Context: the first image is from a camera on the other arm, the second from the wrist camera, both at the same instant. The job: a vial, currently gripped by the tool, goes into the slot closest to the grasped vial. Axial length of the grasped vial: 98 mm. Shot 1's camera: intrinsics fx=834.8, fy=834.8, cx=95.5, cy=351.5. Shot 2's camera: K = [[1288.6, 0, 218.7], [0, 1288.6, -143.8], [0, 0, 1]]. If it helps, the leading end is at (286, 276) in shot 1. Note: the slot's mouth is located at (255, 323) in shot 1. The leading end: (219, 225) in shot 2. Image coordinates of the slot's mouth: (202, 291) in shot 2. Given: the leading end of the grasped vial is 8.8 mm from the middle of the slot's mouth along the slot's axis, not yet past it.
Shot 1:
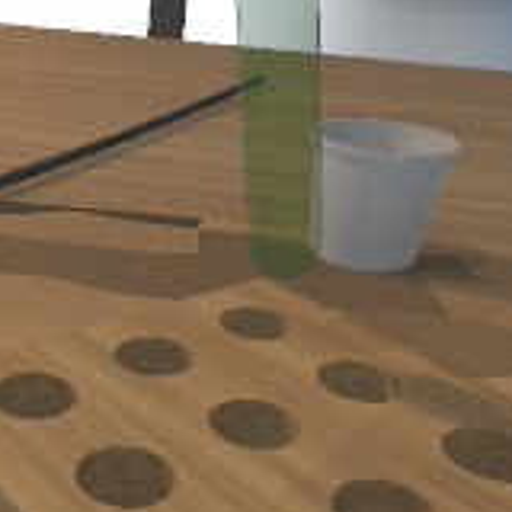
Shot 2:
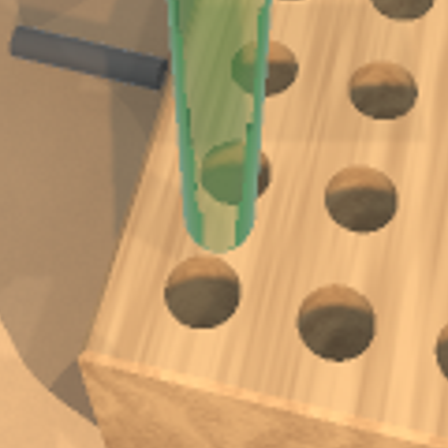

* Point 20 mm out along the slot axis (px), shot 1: (278, 172)
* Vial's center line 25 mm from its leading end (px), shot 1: (278, 56)
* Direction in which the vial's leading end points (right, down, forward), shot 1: [0.12, 0.90, 0.41]
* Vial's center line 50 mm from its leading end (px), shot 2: (219, 57)
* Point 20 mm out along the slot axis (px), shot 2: (192, 215)
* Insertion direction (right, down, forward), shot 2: [0.05, 0.68, 0.73]
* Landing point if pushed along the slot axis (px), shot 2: (222, 257)
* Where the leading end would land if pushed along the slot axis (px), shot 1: (275, 341)

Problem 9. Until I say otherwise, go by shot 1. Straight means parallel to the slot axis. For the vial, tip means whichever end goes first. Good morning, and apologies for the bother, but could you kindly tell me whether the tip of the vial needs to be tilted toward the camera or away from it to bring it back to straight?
Away

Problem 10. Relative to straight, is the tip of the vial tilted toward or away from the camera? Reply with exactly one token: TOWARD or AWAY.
TOWARD

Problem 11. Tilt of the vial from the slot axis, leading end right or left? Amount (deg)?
Right, 10°

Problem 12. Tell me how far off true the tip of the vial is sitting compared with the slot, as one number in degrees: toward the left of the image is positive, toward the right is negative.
-10°

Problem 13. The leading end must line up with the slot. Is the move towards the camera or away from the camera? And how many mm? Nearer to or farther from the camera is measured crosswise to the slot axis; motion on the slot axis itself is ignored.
Away, 4.2 mm

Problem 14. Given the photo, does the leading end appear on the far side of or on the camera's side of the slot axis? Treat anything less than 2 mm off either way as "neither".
Camera's side
